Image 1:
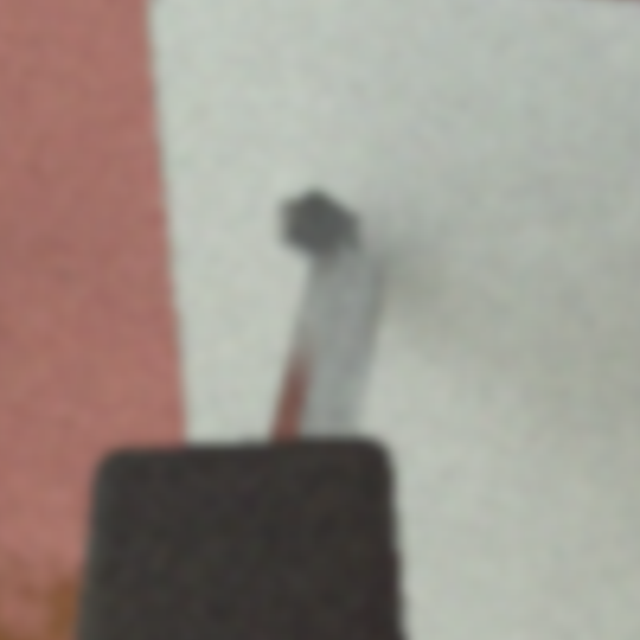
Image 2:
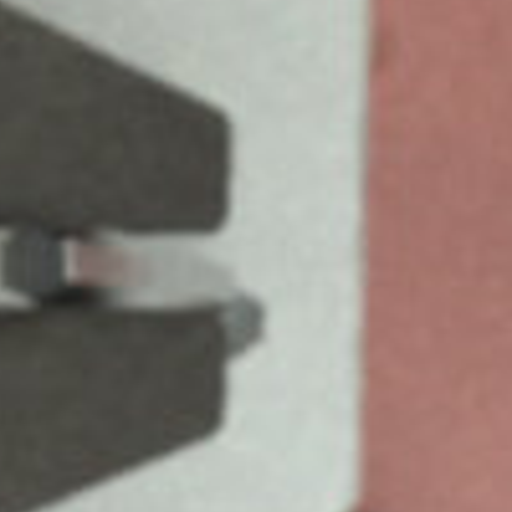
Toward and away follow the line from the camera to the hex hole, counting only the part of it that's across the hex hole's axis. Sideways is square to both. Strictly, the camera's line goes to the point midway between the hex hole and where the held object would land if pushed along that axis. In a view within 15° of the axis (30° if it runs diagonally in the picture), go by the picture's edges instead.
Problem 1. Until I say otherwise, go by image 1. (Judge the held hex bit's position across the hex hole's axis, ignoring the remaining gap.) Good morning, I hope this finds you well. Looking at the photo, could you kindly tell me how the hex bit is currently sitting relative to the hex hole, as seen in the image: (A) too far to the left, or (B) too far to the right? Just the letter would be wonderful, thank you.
B
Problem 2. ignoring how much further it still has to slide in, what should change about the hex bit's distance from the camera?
make it closer
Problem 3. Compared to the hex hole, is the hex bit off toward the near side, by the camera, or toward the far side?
Toward the far side, 1.5 mm.
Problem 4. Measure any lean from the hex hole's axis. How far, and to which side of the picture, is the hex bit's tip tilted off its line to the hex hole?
10° to the left
